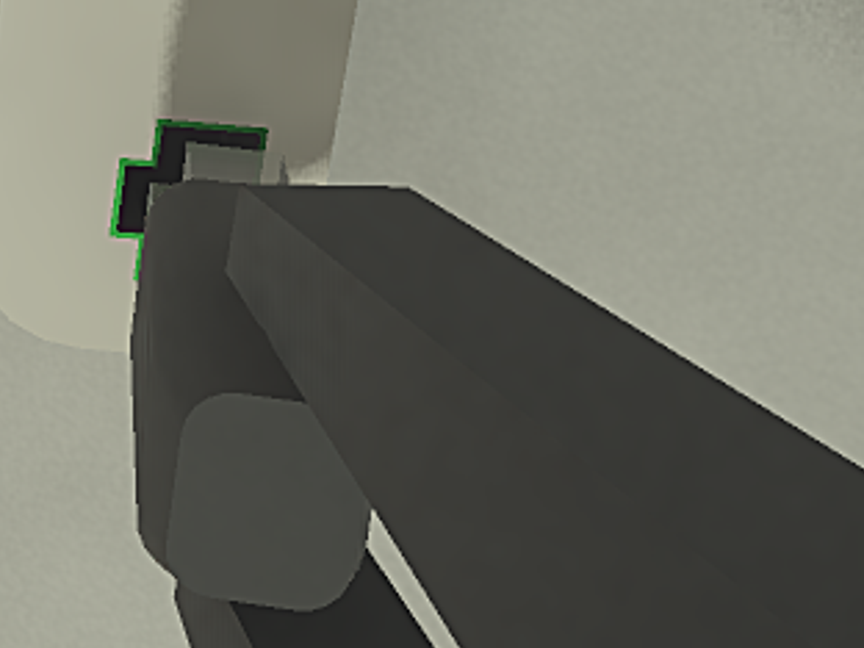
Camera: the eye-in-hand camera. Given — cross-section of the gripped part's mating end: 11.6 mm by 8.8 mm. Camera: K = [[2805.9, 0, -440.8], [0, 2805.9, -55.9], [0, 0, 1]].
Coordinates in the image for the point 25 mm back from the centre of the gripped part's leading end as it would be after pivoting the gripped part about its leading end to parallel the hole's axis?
(279, 397)

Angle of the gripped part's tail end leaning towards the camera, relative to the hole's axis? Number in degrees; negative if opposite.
10

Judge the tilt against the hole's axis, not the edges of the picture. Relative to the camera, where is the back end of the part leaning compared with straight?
Toward the camera

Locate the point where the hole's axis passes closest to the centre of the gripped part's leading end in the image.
(204, 218)

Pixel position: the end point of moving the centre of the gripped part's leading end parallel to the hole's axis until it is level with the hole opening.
(219, 211)

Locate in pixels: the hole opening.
(200, 205)

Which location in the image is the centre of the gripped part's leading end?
(224, 225)

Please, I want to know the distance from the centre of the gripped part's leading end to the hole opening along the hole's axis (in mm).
2.3

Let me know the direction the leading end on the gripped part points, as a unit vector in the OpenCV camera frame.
[0.18, -0.20, 0.96]

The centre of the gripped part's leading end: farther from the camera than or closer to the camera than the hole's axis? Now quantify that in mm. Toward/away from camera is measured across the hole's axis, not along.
0.9 mm farther

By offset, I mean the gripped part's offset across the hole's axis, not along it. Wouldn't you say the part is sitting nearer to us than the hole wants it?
No

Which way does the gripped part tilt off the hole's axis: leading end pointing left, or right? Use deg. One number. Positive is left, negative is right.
-3

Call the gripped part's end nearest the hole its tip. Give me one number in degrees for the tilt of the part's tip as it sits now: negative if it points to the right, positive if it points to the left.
-3°

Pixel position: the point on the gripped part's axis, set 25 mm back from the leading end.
(242, 341)

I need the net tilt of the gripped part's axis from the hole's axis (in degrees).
10
